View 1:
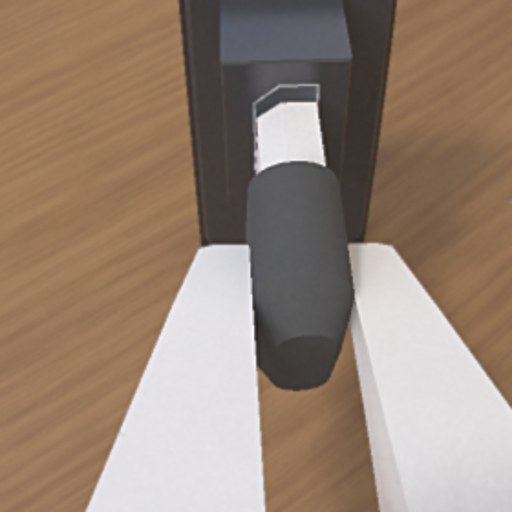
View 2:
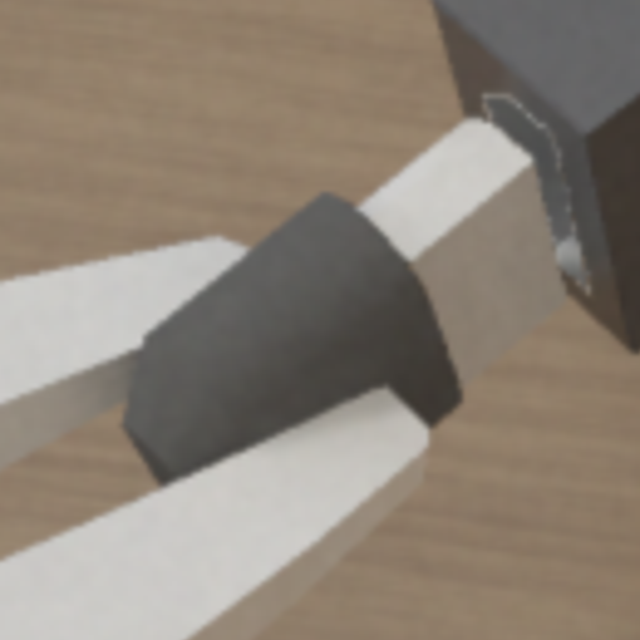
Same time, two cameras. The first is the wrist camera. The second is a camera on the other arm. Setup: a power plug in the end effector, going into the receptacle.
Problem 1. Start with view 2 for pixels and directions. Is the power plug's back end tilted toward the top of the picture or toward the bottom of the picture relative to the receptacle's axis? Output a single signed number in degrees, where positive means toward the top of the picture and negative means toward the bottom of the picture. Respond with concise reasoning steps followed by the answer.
Tip at (518, 201)
30 mm back along its center line: (263, 411)
If it were straight, that would be at (255, 401)
The difference has a component of 12.2 px toward the bottom of the picture
At about 11.84 px/mm, that's 12.2 / 11.84 = 1.0 mm
Its back end leans asin(1.0 / 30) = 2° that way, so its tip points toward the top of the picture
So: -2

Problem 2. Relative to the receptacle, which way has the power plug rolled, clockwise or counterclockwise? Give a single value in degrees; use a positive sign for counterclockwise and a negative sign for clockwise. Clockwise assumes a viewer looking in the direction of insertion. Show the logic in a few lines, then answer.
Across its tip, its midline runs from (483, 170) to (552, 232)
Matched to the receptacle, that would run from (483, 171) to (552, 231)
So it's rolled about 2° clockwise
So: -2

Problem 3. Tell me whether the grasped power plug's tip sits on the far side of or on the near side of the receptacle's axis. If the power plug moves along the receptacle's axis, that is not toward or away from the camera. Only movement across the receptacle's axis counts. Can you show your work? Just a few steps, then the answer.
View 2: tip at (518, 201), receptacle at (535, 185)
View 1: tip at (282, 149), receptacle at (285, 137)
Let g be the gap along the axis, d the offset away from view 2's camera, and s the offset downward in view 2
s ≈ 0.1 mm
In view 2 it looks 2.1 mm out along the axis: 0.96 g + 0.29 d = 2.1
In view 1 it looks -0.5 mm across the axis (right is positive): -0.61 d + 0.79 s = -0.5
Solving: g = 1.9 mm, d = 0.9 mm
So: far side
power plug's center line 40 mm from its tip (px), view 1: (303, 362)
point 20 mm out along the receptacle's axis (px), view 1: (292, 231)
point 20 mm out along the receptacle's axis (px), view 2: (363, 317)
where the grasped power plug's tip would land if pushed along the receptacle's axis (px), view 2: (534, 188)
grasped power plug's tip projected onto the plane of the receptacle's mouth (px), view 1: (282, 141)

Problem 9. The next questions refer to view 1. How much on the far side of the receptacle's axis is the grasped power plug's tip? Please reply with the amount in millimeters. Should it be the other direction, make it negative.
0.9

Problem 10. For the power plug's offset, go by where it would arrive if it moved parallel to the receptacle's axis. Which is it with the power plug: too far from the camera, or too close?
Too far from the camera, 0.9 mm.
